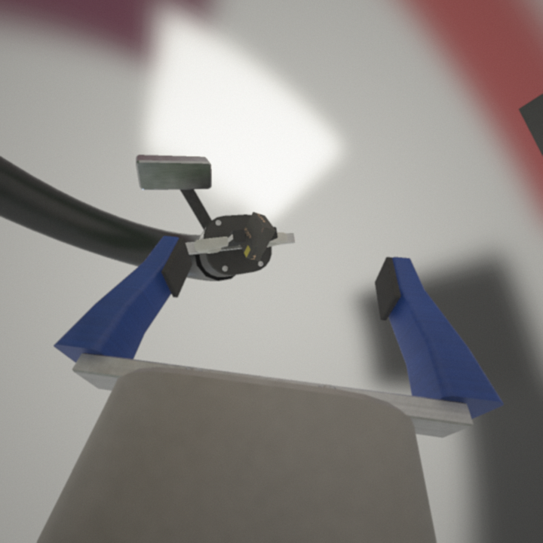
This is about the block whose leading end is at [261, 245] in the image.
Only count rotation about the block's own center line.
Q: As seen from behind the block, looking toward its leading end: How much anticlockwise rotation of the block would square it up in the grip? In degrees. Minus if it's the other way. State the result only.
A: -20
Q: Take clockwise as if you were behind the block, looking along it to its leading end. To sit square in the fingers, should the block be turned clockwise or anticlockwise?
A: clockwise
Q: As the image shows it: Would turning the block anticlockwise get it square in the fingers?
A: yes
